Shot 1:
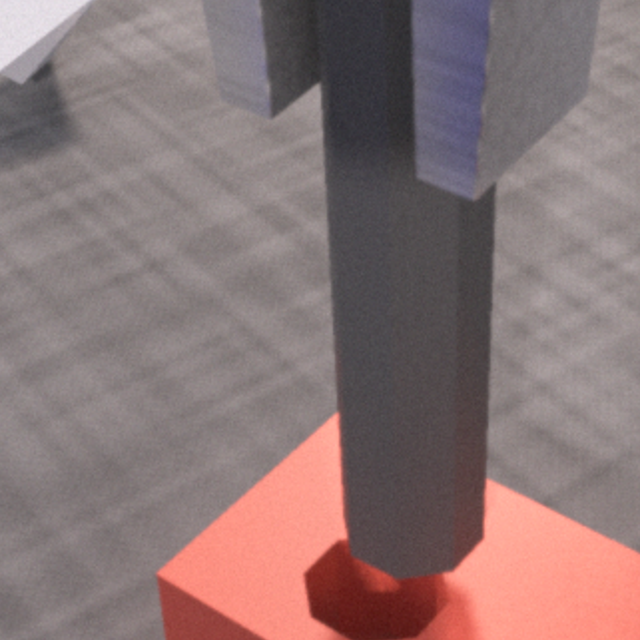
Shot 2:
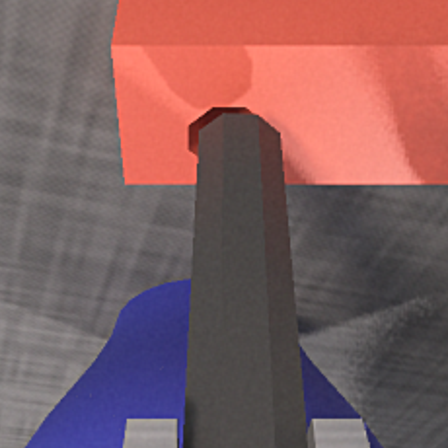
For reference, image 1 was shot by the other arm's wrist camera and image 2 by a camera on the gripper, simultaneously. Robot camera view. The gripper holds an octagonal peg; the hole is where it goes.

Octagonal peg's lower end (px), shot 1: (412, 527)
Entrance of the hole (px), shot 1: (375, 587)
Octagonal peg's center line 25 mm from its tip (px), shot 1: (411, 387)
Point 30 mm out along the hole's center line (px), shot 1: (377, 428)
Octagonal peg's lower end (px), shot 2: (238, 144)
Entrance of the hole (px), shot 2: (227, 137)
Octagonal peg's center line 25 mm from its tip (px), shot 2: (240, 230)
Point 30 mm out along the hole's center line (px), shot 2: (233, 235)
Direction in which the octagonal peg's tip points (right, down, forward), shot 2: [0.04, -0.63, 0.77]
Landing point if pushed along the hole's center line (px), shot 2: (237, 120)
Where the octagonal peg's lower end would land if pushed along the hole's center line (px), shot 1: (411, 568)

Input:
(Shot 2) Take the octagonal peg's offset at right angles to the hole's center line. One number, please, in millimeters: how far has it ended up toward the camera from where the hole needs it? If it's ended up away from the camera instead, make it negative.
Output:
+6 mm

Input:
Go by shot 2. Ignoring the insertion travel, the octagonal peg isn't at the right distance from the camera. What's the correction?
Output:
Move it farther from the camera.

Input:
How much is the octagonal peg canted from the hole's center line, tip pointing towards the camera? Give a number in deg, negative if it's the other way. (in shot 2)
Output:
0

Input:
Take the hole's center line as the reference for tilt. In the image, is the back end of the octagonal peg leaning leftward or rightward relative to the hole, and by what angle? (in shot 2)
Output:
Leftward, 2°

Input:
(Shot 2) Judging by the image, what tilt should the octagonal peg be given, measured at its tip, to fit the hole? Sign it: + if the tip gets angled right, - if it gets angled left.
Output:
-2°
